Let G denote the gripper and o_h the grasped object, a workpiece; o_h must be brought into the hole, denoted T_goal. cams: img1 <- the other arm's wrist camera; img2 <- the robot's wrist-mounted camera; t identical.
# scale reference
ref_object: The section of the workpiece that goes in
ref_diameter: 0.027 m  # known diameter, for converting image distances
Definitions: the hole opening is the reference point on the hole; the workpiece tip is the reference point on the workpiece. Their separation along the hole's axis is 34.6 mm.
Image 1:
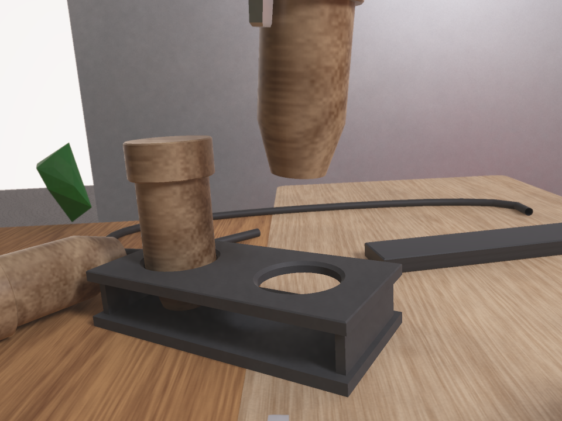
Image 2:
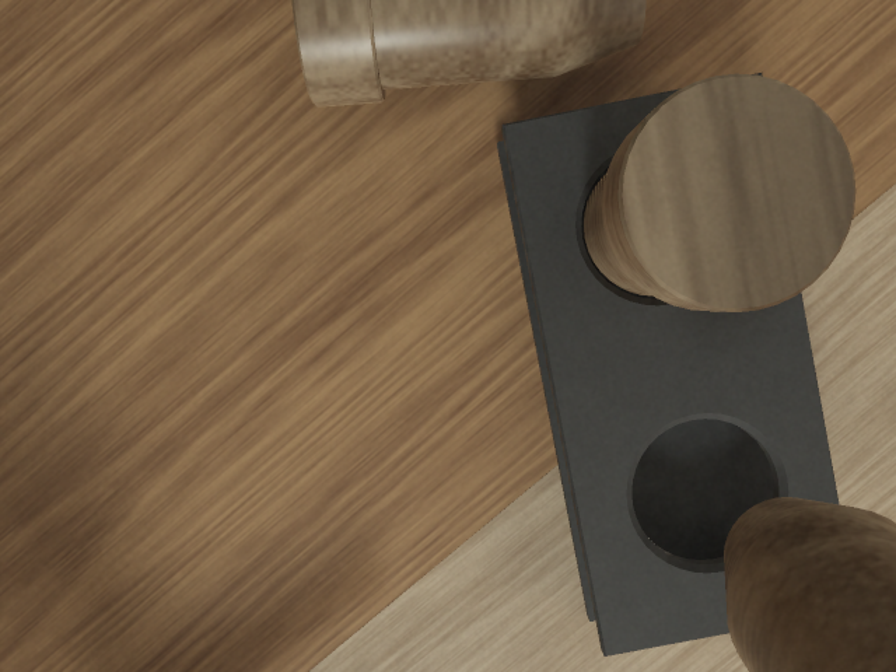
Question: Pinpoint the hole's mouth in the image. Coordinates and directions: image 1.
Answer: (298, 276)

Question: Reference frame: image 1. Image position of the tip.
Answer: (298, 172)

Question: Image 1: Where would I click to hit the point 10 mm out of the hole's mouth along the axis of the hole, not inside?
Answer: (297, 247)

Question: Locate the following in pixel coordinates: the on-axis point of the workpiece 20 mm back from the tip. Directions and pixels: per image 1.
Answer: (301, 107)

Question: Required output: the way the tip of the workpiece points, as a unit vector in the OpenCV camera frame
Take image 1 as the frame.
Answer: [-0.04, 0.95, 0.30]

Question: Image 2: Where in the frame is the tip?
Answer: (782, 553)

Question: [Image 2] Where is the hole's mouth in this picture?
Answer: (707, 493)

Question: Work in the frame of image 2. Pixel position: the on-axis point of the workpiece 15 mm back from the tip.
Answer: (827, 601)

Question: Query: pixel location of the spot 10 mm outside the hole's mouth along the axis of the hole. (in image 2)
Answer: (724, 506)

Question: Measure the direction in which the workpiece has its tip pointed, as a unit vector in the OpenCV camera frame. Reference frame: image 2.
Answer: [0.00, -0.17, 0.99]

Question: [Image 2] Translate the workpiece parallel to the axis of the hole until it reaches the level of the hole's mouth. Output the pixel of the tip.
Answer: (712, 498)

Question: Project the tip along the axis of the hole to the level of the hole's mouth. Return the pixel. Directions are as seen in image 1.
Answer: (303, 275)

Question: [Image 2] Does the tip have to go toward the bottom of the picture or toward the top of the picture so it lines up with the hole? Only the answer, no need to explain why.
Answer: up

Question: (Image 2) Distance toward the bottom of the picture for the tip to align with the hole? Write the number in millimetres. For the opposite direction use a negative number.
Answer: -1.0

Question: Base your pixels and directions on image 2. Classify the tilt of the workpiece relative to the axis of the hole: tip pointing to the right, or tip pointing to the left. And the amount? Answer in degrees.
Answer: 0.4° left

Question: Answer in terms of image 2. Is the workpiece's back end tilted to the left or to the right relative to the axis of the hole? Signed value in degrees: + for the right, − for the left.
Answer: 0.4

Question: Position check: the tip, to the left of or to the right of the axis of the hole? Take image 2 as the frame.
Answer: right

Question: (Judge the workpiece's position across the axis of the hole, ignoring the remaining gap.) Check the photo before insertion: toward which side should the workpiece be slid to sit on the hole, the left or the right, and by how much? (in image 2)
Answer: The left, 1.0 mm

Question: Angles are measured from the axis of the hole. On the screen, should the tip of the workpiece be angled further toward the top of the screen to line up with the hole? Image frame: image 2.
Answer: No

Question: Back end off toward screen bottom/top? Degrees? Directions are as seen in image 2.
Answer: Toward screen bottom, 7.2°
